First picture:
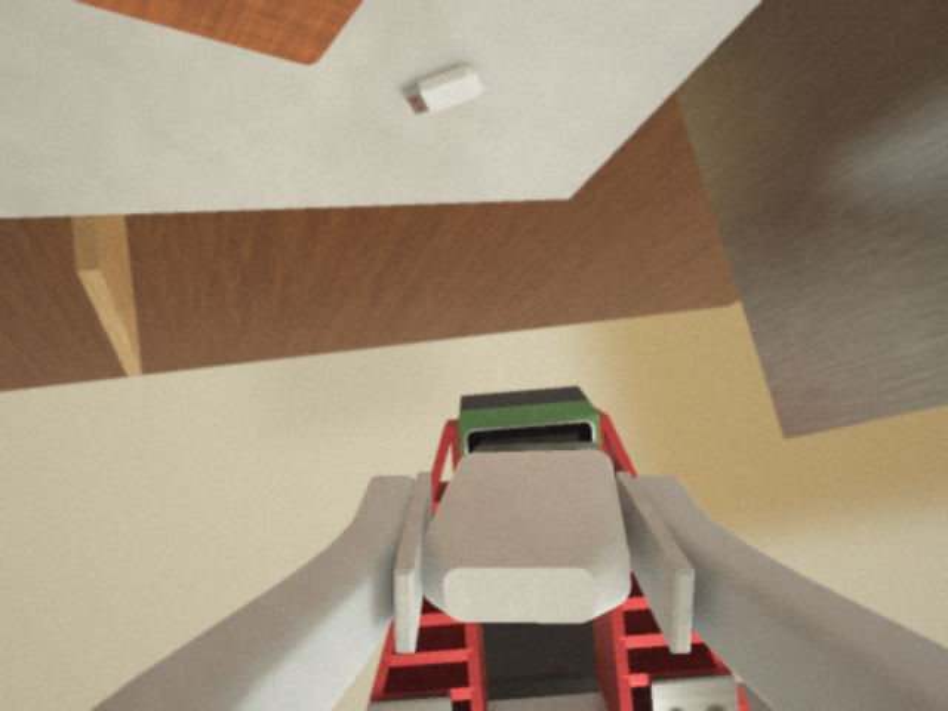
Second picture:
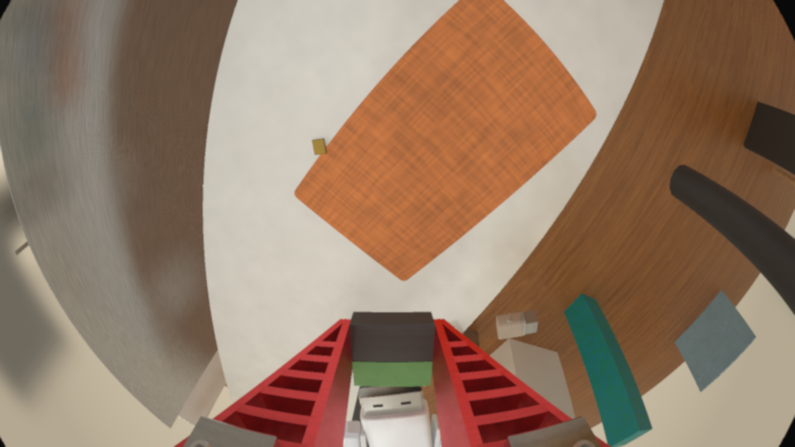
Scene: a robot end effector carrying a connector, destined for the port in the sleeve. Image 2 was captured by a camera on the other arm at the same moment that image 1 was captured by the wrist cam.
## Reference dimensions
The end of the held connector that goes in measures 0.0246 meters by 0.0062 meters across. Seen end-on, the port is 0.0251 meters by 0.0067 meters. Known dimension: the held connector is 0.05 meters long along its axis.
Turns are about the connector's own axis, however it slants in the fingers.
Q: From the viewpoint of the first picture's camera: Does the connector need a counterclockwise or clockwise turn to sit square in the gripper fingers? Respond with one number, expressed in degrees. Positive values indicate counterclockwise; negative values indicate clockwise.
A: -4.3
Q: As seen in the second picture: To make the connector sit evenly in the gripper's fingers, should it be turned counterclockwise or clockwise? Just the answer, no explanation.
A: counterclockwise
